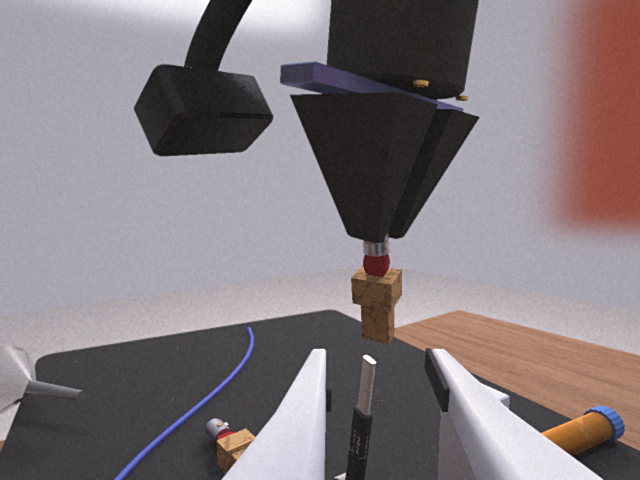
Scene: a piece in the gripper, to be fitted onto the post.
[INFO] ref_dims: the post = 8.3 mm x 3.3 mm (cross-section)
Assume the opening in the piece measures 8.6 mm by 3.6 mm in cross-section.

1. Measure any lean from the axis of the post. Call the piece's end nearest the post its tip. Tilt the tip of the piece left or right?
Left

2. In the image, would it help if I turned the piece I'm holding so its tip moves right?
No

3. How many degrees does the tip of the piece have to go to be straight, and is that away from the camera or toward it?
10.2°, toward the camera

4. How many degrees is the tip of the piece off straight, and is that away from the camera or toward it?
10.2°, away from the camera

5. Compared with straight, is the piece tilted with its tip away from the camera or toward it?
It's tilted with its tip away from the camera.

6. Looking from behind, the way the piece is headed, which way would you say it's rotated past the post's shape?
Counterclockwise.

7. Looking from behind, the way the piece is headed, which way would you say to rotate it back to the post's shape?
Clockwise.

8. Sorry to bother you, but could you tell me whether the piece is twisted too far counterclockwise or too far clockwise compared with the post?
Counterclockwise

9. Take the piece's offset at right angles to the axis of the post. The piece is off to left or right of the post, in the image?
Right

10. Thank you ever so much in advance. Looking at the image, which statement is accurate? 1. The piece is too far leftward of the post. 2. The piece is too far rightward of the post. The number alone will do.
2

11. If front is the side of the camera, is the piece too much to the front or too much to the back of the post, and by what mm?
Too much to the back, 3.0 mm.

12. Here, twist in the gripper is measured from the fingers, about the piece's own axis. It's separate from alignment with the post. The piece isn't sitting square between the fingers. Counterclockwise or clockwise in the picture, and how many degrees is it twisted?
Counterclockwise, 14.7°

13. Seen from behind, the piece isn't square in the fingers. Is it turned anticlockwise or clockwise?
anticlockwise

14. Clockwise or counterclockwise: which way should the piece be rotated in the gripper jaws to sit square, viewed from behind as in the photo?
Clockwise
